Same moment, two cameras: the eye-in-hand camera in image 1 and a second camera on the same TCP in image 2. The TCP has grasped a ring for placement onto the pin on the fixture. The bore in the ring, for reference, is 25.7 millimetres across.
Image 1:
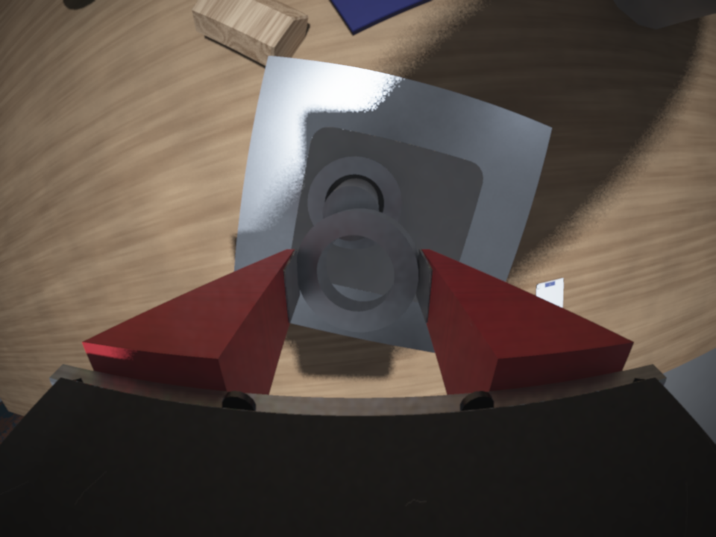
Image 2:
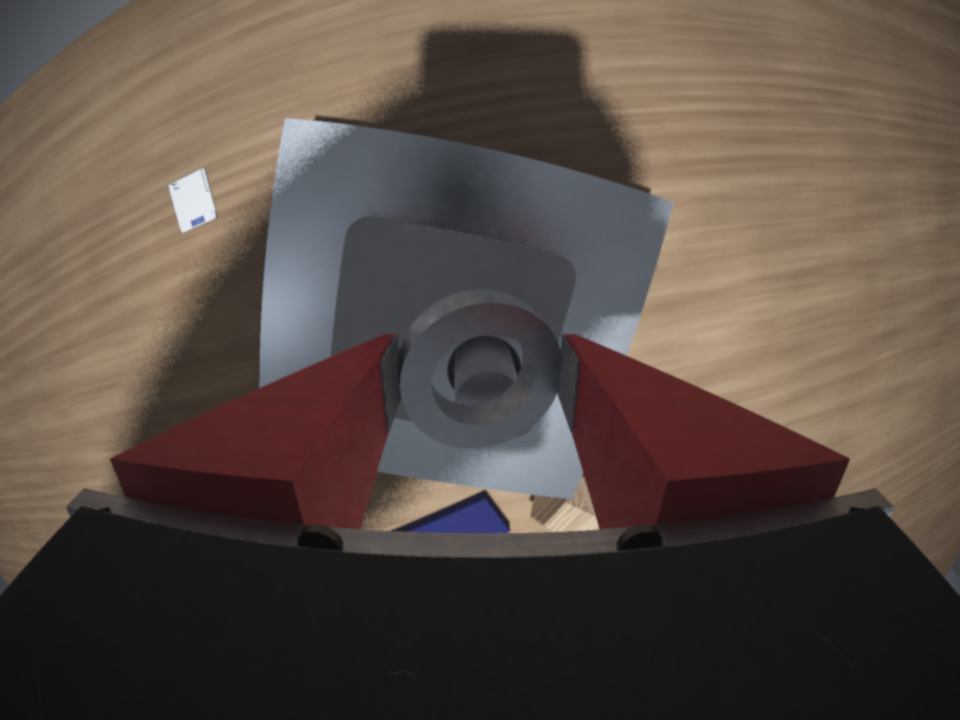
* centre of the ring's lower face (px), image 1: (361, 266)
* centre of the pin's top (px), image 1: (350, 213)
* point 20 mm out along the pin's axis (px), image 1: (346, 226)
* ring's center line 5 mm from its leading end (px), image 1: (357, 270)
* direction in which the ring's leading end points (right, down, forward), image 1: [0.22, -0.25, 0.94]
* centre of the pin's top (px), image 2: (489, 403)
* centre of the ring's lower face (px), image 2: (475, 363)
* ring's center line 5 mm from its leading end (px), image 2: (480, 372)
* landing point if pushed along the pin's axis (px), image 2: (474, 350)
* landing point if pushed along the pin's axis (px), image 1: (361, 258)

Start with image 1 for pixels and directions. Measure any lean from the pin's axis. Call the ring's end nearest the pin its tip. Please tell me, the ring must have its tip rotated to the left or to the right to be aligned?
To the left.

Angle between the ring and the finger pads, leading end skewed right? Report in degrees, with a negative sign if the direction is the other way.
12

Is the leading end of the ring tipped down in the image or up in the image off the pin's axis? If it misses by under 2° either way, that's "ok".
down

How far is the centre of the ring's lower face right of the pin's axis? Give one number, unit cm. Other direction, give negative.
0.42

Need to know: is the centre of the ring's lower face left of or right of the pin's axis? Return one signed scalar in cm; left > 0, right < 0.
-0.42

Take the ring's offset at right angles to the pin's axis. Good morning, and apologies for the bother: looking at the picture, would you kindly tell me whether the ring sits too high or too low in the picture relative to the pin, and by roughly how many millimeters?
Too low, by 17.0 mm

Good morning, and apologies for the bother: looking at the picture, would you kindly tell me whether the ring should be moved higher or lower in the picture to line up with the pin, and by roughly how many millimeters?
Higher, by 17.0 mm

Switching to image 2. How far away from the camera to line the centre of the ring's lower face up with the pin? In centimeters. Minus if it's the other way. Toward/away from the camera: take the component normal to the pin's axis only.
1.73

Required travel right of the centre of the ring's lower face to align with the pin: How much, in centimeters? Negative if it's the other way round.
0.23

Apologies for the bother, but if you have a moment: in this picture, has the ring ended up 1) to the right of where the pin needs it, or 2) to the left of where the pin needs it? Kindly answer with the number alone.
2
